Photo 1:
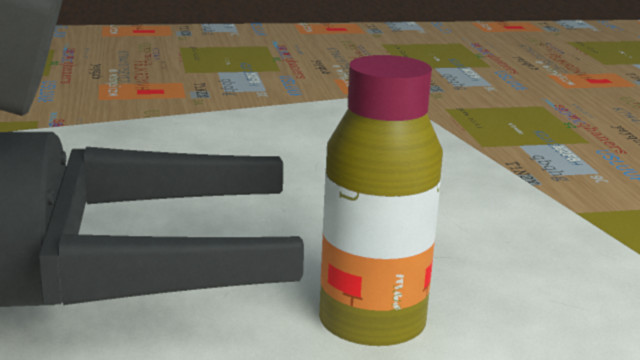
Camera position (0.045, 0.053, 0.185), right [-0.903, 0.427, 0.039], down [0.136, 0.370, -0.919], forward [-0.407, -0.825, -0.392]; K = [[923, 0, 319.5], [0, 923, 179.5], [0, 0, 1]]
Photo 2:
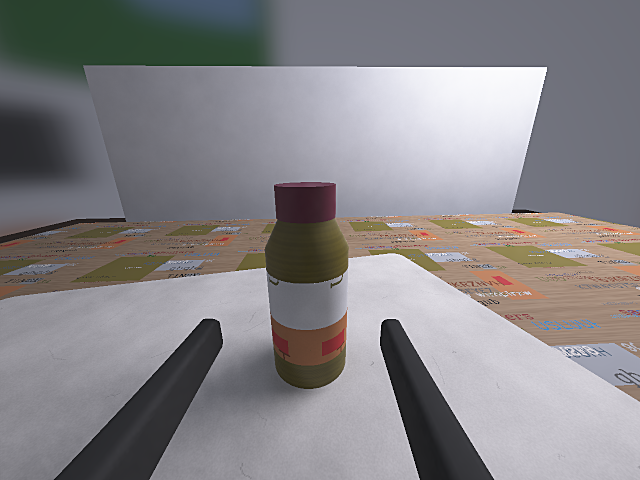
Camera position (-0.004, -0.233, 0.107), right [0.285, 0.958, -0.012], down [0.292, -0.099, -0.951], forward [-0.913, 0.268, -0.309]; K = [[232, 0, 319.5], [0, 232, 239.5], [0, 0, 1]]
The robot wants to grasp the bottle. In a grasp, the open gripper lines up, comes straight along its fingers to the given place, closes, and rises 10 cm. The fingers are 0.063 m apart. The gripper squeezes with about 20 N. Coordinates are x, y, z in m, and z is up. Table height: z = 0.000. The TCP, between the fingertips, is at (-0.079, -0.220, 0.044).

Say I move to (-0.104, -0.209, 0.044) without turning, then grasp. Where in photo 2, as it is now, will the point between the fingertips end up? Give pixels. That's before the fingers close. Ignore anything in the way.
(311, 295)

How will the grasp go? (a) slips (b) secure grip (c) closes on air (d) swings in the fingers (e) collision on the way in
b
